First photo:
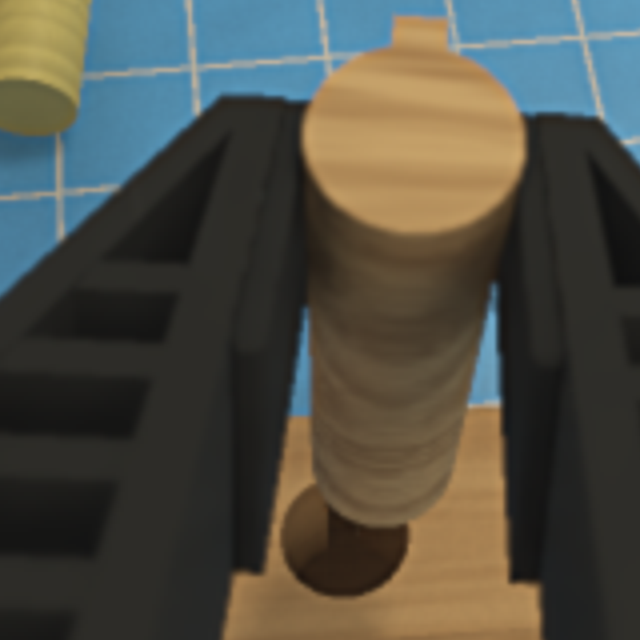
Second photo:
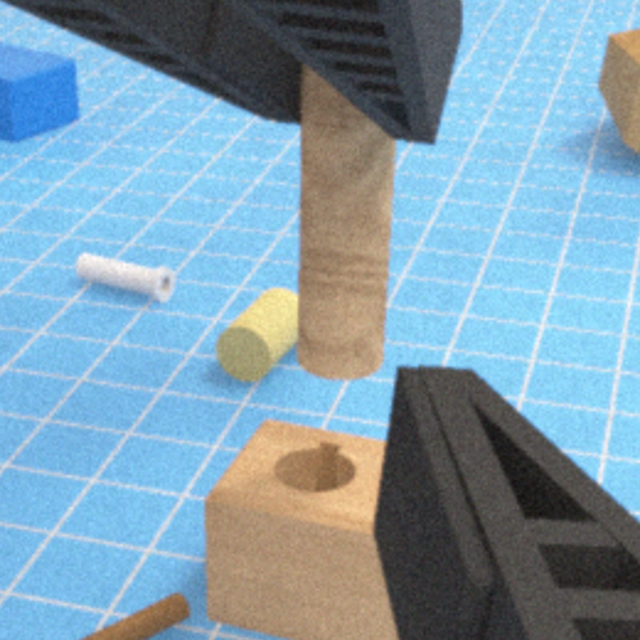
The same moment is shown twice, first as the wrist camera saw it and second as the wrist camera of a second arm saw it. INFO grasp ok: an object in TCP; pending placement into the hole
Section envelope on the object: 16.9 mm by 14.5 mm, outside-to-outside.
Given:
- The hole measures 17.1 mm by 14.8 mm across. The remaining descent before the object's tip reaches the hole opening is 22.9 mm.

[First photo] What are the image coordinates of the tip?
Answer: (383, 457)

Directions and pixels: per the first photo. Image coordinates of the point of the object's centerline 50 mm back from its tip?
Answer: (406, 224)

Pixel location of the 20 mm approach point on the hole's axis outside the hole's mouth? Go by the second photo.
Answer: (317, 370)

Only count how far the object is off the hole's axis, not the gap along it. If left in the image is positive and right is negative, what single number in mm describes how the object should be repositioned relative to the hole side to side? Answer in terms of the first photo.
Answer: +4 mm

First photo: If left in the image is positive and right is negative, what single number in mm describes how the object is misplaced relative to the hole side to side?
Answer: -4 mm

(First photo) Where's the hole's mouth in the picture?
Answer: (345, 535)

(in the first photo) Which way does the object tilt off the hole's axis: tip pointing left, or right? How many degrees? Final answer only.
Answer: Left, 1°

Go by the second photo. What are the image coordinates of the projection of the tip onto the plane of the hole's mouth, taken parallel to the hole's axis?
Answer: (336, 473)

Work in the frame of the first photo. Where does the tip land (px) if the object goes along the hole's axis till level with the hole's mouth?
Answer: (380, 532)

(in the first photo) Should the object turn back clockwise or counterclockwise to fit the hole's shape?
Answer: counterclockwise

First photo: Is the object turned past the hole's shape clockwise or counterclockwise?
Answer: clockwise

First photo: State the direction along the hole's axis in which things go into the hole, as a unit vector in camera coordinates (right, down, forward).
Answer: [-0.09, 0.50, 0.86]

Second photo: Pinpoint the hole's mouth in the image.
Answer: (314, 469)

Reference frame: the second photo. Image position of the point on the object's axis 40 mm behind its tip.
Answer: (348, 127)

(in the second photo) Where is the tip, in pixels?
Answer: (340, 358)

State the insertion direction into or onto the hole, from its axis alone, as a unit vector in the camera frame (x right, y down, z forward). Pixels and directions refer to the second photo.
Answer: [0.01, 0.85, 0.53]

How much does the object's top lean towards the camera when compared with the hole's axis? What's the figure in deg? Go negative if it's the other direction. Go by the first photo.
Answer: 2

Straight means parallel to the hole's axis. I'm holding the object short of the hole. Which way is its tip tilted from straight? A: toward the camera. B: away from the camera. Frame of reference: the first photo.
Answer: B

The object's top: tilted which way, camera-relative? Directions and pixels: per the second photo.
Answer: Toward the camera.

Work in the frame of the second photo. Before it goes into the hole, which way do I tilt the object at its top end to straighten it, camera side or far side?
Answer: Far side
